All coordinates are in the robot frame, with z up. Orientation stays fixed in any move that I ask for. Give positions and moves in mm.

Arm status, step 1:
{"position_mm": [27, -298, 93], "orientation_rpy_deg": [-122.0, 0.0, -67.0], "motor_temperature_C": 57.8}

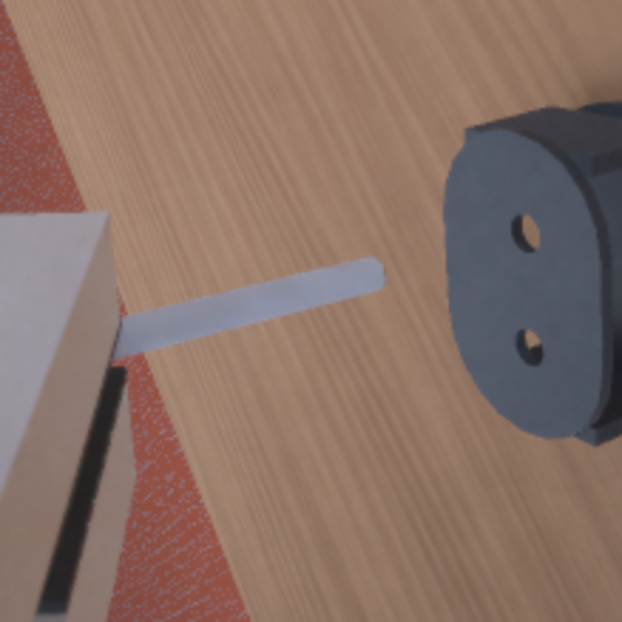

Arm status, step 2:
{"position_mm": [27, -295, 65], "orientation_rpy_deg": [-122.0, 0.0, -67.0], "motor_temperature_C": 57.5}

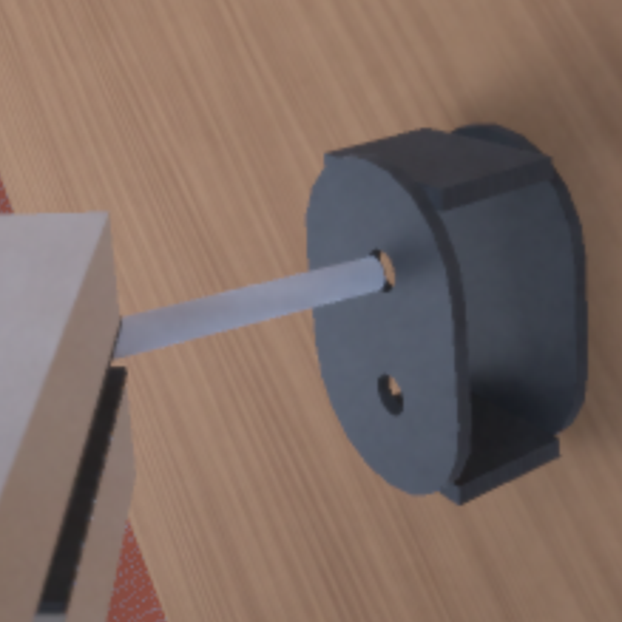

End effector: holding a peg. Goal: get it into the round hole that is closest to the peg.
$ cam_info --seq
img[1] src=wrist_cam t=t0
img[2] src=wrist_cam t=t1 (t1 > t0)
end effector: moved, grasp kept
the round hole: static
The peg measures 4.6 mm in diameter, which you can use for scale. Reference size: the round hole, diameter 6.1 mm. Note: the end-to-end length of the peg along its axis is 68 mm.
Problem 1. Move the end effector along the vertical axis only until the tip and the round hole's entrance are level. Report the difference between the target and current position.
[0, 0, 0]
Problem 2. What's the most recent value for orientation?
[-122.0, 0.0, -67.0]
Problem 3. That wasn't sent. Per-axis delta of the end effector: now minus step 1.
[0, 3, -28]
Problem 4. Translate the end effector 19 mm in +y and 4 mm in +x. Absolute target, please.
[31, -276, 65]
